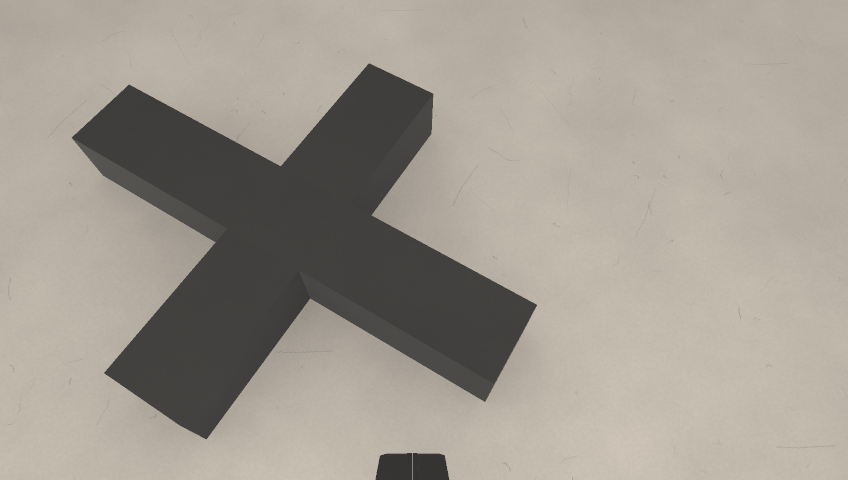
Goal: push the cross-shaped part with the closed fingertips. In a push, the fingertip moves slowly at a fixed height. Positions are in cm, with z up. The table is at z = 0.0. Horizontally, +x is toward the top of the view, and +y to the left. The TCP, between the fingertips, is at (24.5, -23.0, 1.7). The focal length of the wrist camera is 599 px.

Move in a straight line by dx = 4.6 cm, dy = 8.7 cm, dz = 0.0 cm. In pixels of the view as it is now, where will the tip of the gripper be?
(120, 294)

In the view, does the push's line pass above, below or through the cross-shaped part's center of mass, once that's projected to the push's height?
Below it

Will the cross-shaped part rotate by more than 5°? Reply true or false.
true

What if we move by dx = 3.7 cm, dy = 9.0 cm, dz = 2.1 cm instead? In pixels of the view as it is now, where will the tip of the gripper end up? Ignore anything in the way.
(64, 295)

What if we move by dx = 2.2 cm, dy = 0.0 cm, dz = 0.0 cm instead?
(413, 376)

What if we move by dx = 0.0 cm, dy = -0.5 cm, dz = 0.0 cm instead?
(431, 458)

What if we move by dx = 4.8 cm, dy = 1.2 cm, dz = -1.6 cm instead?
(377, 308)

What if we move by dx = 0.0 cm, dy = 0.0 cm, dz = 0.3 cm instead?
(412, 457)
